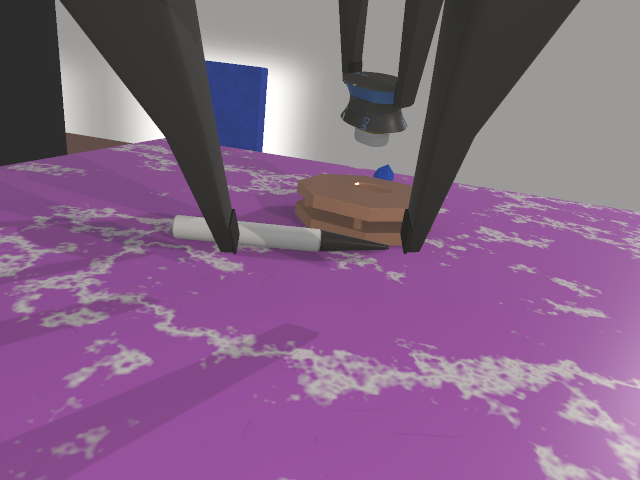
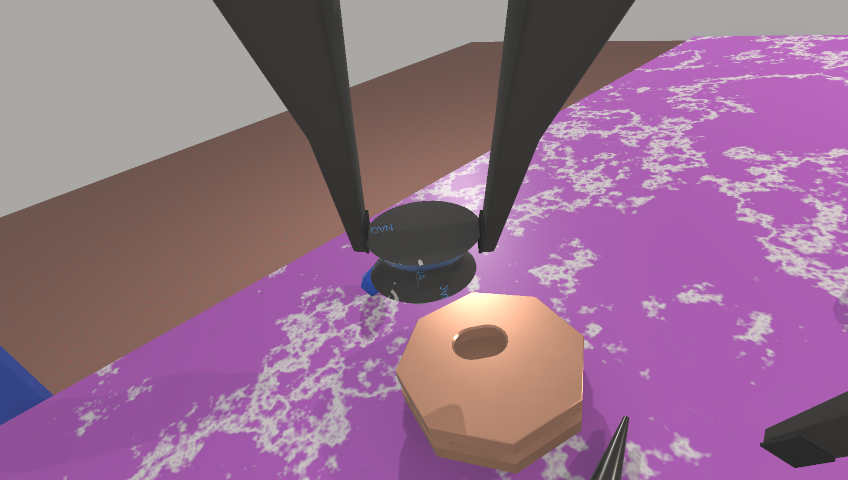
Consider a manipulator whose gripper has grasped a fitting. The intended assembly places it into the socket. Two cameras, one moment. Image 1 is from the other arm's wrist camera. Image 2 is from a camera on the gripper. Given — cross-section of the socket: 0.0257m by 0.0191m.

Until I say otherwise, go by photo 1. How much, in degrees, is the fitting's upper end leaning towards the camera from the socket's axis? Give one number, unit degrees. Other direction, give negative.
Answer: +17

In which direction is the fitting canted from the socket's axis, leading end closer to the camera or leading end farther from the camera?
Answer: Farther

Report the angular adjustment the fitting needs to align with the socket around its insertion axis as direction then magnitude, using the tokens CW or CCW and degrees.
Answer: CW 8

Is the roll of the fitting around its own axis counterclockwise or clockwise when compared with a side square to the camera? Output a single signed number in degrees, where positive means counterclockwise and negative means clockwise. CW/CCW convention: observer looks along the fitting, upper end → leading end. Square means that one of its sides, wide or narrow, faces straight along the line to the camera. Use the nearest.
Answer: -35

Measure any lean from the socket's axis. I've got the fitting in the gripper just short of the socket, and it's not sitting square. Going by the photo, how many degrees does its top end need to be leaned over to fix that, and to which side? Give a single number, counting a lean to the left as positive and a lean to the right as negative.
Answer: -3°

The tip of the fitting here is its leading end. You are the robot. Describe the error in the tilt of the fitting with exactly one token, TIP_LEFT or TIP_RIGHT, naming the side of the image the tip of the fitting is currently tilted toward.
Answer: TIP_RIGHT

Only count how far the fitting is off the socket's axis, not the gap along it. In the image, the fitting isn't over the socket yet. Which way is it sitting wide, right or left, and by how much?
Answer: Left, 6.2 mm

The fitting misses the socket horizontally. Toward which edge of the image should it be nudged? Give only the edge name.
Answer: right

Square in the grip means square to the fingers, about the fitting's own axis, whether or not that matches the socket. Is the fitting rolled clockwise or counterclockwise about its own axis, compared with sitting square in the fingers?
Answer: Counterclockwise

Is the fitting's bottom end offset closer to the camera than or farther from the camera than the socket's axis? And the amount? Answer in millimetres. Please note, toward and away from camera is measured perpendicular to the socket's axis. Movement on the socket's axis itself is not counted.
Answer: 25.6 mm farther

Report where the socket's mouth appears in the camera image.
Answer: (373,187)

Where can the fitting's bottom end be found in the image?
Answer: (371,140)

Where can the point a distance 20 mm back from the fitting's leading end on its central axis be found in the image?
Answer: (374,112)

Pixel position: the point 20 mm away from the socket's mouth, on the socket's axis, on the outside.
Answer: (378,157)

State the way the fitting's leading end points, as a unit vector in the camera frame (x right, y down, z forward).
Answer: [-0.03, 0.80, 0.59]

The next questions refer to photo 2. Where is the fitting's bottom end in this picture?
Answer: (423,288)

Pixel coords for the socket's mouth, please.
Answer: (479,341)

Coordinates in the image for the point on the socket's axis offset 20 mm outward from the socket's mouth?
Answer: (475,311)

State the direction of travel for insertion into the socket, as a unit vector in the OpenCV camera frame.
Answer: [0.18, 0.82, 0.55]

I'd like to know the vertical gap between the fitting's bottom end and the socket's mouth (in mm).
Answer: 27.1

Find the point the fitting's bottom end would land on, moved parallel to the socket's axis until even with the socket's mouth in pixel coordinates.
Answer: (433,327)

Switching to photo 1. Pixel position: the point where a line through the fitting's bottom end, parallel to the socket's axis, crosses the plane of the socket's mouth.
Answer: (365,178)
